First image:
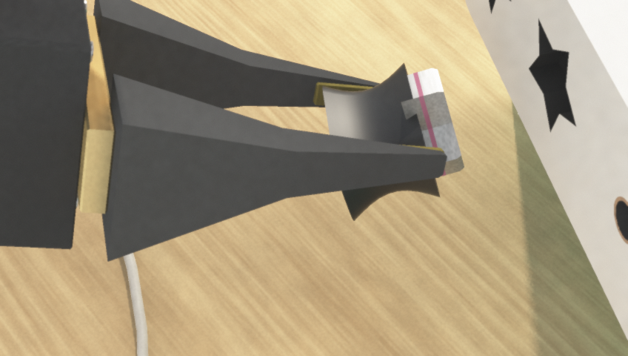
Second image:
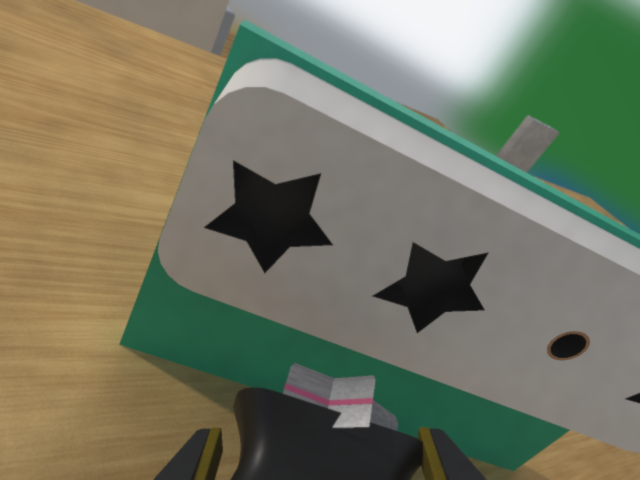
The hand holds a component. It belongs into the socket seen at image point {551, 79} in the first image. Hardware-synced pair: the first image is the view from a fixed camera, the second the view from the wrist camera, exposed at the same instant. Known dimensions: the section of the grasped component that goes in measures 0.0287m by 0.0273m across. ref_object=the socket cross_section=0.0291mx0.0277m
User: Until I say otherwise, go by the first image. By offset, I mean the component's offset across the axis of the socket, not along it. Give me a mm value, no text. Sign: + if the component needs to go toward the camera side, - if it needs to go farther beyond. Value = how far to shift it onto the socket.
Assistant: 29
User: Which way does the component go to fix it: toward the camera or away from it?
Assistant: Toward the camera, 29 mm.
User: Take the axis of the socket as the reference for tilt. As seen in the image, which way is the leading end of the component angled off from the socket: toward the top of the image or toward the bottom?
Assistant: top
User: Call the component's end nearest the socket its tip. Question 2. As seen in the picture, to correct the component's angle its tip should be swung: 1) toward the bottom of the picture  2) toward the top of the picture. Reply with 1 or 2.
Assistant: 1
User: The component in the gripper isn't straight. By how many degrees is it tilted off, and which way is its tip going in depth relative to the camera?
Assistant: 15°, tip toward the camera
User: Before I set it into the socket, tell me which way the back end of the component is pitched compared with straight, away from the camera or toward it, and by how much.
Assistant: Away from the camera by 15°
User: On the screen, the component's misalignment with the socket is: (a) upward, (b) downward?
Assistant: (b) downward
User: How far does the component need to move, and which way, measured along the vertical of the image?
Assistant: 5 mm toward the top
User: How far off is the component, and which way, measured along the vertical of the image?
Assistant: 5 mm toward the bottom
